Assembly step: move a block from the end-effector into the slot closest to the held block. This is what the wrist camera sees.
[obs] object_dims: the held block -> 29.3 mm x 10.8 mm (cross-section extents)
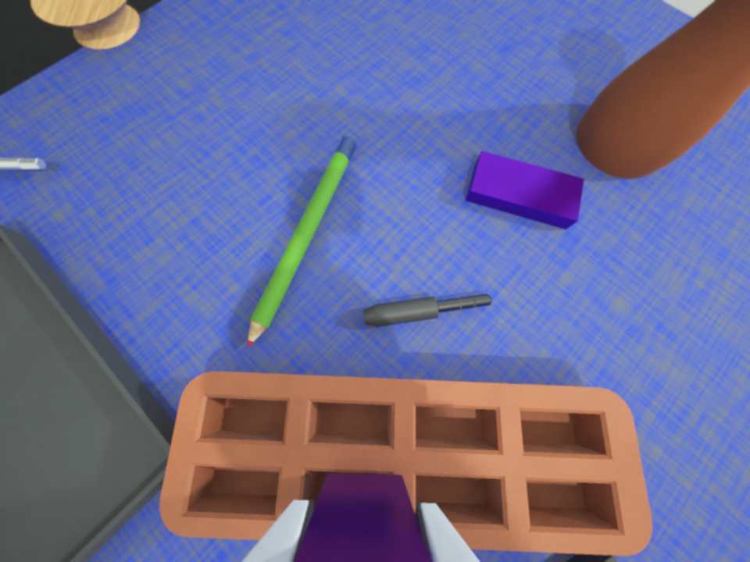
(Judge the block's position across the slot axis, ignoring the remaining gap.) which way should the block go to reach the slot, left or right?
left
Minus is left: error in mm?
7 mm
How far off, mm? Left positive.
-7 mm
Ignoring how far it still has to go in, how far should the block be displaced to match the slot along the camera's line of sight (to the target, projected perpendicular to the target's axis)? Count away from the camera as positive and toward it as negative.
+4 mm
